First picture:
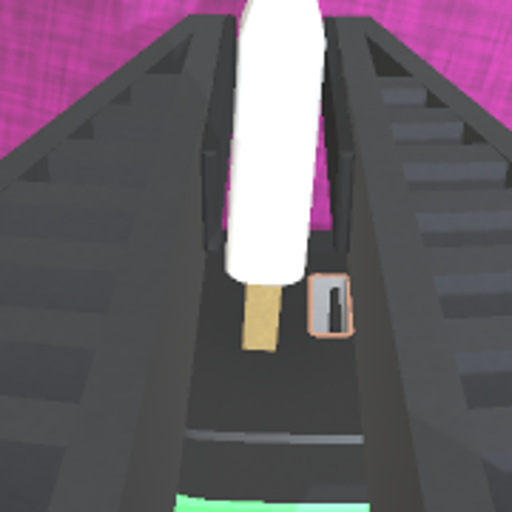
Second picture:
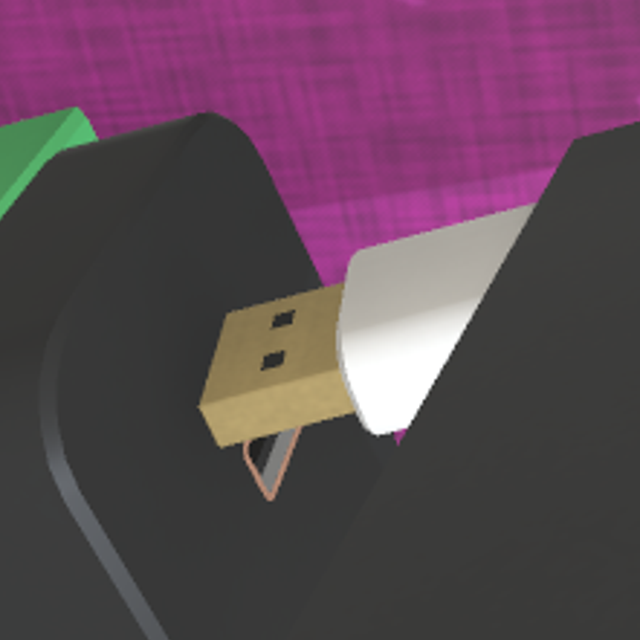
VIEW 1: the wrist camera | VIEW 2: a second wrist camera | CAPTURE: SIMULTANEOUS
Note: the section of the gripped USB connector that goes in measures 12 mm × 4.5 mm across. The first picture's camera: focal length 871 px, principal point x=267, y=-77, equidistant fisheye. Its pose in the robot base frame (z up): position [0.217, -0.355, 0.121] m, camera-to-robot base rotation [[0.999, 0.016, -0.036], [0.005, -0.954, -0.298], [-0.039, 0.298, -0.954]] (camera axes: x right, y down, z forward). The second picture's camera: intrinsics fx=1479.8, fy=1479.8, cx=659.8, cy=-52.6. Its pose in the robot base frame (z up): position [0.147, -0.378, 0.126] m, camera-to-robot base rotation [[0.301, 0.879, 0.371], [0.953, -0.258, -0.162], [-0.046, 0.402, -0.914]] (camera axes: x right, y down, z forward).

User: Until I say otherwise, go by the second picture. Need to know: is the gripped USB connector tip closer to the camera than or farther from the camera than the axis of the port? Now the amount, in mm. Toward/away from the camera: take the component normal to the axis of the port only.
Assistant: Closer, 10.6 mm
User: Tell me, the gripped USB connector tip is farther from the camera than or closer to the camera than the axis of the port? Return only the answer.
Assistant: Closer
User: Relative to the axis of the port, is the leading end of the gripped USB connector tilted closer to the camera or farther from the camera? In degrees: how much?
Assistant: Closer, 8°
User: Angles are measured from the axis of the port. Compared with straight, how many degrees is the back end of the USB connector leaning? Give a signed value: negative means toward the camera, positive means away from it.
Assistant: +8°
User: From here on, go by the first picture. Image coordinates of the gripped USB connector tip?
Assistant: x=259, y=325
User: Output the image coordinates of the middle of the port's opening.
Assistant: x=330, y=304
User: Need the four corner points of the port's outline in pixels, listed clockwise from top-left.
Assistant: x=312, y=276, x=346, y=276, x=349, y=333, x=312, y=333
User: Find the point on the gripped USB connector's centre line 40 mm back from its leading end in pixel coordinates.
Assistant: x=279, y=58
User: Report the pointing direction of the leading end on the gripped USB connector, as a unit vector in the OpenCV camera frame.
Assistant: [-0.06, 0.98, 0.17]
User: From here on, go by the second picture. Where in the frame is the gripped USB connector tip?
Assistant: x=221, y=378
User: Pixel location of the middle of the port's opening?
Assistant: x=278, y=422
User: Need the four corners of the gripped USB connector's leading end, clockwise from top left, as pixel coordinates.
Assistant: x=225, y=312, x=243, y=353, x=217, y=450, x=196, y=406
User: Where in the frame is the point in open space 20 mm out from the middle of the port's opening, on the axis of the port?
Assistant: x=489, y=374
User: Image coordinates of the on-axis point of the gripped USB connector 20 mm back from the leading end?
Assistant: x=455, y=316
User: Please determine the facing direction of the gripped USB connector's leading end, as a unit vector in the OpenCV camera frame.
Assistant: [-0.97, 0.26, 0.02]
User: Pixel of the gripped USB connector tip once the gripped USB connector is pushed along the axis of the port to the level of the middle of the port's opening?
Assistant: x=210, y=381
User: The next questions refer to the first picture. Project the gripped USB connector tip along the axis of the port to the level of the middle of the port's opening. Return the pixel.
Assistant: x=259, y=330
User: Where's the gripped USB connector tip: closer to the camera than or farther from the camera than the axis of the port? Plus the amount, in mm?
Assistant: Closer, 6.1 mm
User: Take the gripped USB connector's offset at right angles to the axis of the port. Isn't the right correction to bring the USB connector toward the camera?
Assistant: No
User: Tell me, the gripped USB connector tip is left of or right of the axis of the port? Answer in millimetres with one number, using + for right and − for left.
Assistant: -9.9
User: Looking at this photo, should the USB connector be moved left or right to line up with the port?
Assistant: It should be moved right.
